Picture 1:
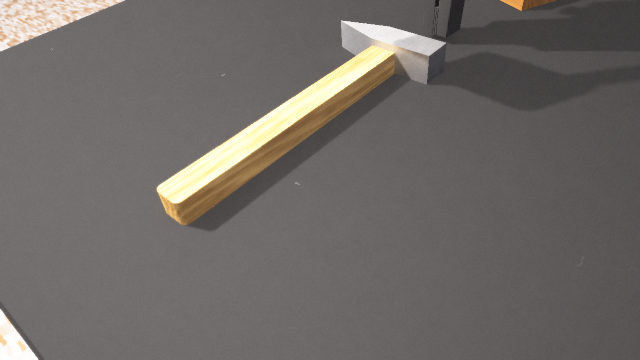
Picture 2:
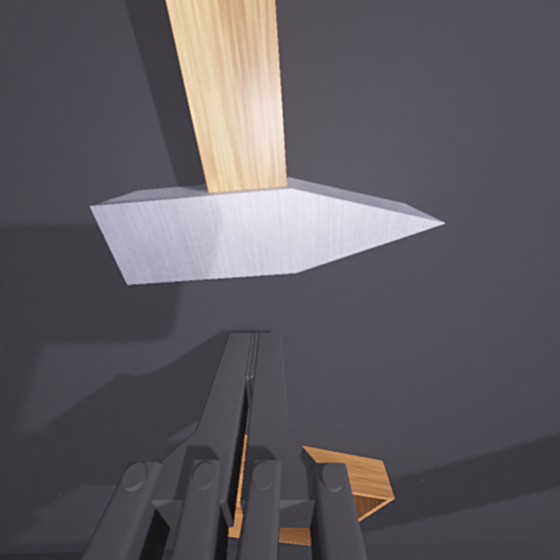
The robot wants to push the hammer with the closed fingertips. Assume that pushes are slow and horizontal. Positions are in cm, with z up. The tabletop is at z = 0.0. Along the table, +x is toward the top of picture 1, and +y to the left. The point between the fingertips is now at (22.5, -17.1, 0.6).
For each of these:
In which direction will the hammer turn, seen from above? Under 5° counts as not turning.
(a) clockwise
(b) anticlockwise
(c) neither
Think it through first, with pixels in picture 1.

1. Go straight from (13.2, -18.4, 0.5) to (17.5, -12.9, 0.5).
Center of mass: (384, 58)
Path: (492, 97) to (393, 68)
The line of the push goes through the center of mass.
That leaves almost no lever to turn it.
Answer: c
